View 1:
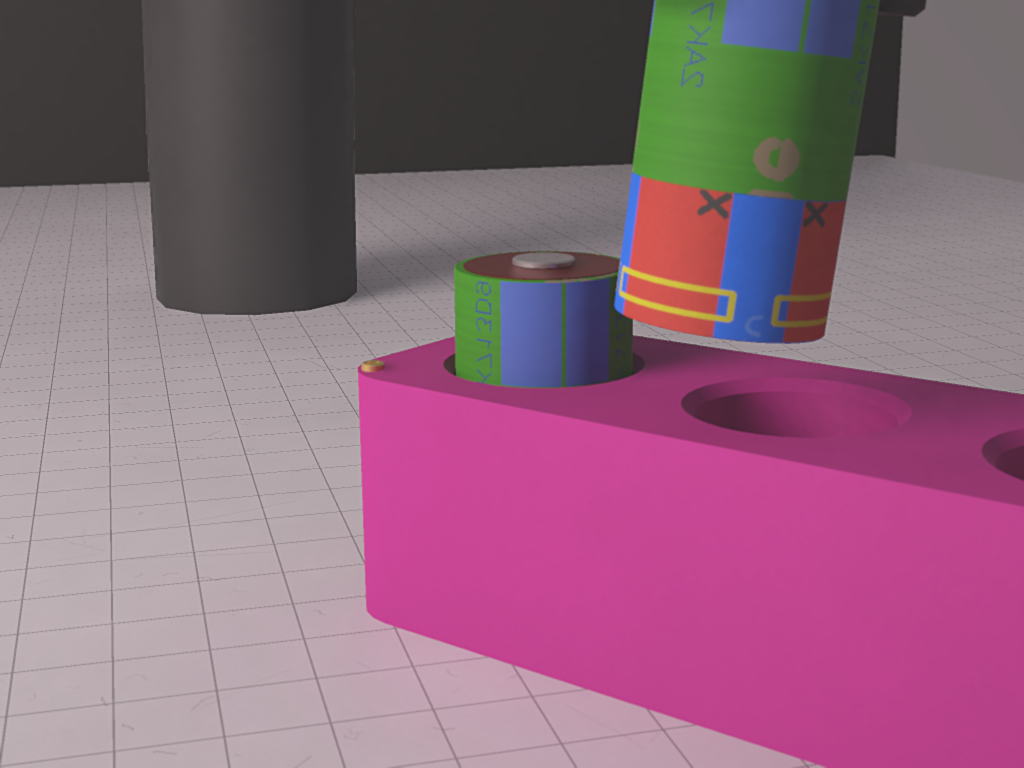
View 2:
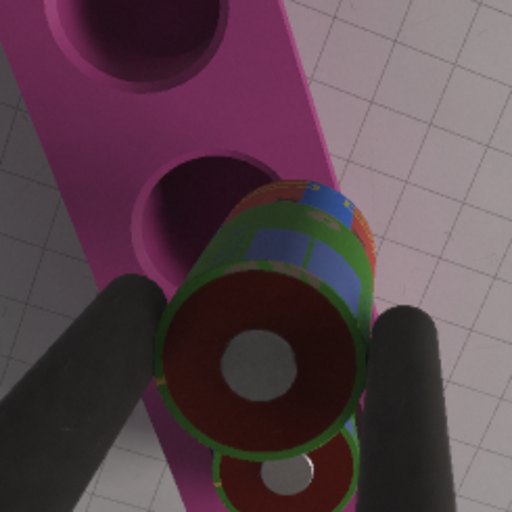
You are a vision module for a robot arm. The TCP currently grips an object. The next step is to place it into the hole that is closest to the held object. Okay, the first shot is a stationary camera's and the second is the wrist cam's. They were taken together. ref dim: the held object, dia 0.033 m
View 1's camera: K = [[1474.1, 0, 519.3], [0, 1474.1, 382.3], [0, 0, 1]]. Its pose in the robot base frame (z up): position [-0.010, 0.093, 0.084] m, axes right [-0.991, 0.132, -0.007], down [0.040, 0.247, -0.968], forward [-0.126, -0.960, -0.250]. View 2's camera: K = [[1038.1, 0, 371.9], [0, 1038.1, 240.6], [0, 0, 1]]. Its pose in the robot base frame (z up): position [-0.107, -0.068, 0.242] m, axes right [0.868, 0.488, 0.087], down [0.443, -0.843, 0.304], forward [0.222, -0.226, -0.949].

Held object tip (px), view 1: [718, 321]
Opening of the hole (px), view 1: [794, 405]
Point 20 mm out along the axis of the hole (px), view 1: [799, 287]
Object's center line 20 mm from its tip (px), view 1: [737, 194]
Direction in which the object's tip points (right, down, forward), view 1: [-0.11, 0.97, 0.23]
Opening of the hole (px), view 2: [217, 231]
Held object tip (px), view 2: [297, 256]
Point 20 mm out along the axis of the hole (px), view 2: [211, 260]
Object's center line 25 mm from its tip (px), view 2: [284, 292]
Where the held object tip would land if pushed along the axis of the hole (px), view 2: [295, 232]
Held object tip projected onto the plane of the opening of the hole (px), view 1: [715, 422]
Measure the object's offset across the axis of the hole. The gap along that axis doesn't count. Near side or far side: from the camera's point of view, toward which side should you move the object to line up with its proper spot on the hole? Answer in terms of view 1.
Far side
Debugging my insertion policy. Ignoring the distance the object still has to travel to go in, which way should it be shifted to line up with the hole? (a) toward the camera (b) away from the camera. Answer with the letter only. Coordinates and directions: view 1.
b
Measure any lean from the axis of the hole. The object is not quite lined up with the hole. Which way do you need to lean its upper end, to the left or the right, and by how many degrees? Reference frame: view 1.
To the left, 7°
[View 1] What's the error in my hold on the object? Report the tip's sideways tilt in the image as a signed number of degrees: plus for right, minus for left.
-7°
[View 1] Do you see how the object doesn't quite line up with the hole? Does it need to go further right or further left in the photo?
It needs to go further right.
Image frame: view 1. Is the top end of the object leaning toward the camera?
No
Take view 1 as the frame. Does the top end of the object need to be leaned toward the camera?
Yes
